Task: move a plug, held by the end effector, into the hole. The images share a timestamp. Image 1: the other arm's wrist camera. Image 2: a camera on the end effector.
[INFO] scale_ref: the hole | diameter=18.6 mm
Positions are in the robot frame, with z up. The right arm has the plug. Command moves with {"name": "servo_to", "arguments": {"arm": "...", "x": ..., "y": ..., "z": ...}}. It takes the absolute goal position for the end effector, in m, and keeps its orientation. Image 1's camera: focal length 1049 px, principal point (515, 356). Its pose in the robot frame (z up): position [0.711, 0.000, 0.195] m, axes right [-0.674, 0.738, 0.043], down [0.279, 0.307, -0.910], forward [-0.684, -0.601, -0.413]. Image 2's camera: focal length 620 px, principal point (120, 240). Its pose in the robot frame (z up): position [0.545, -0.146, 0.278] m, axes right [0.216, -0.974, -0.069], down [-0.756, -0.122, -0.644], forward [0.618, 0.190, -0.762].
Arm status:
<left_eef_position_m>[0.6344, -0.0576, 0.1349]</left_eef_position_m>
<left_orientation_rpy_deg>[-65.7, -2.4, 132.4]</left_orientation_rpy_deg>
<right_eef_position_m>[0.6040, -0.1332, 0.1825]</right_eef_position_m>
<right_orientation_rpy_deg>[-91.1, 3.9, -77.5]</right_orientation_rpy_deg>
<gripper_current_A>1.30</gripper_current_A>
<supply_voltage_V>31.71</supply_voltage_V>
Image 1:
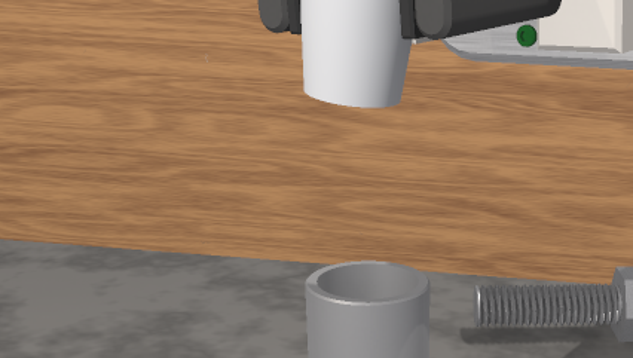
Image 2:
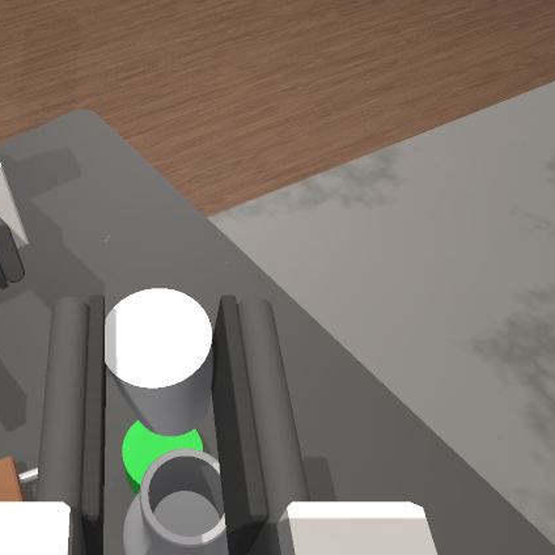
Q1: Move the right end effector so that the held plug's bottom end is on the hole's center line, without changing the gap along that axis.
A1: {"name": "servo_to", "arguments": {"arm": "right", "x": 0.5974, "y": -0.1380, "z": 0.1825}}
